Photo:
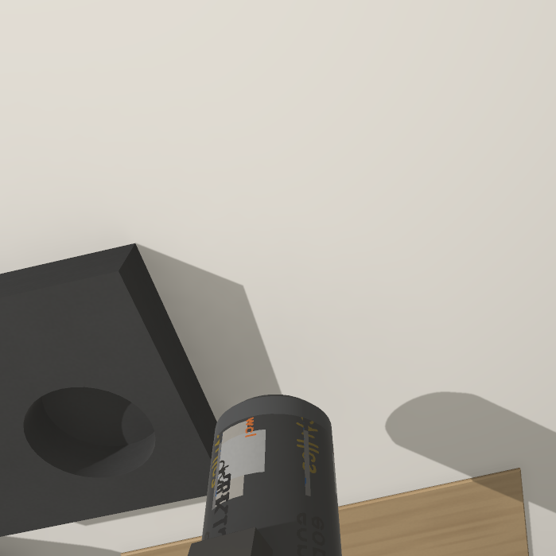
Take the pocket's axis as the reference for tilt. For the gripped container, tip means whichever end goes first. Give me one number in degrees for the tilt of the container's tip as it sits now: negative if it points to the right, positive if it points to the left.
+4°
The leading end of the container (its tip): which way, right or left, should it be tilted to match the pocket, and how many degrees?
Right, 4°
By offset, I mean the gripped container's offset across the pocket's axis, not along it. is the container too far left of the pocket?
no
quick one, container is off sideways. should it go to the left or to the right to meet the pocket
to the left
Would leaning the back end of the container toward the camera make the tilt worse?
No
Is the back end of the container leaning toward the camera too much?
No
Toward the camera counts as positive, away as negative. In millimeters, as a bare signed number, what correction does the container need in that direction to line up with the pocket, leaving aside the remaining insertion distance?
-24.3
